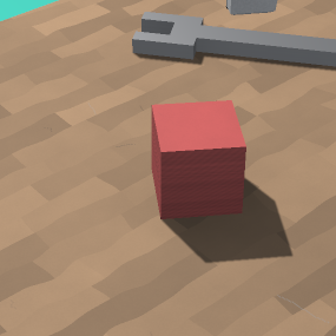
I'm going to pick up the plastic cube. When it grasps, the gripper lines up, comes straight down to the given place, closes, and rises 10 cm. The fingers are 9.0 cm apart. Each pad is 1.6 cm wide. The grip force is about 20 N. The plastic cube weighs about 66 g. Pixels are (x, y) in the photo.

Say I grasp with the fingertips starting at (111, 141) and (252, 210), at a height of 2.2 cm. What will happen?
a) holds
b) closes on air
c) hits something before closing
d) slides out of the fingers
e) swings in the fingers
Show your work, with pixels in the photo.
Way in: clear.
The fingers overlap it by 2.0 cm from their tips.
They meet a corner or a slope.
That's too steep for friction to hold.
Answer: d
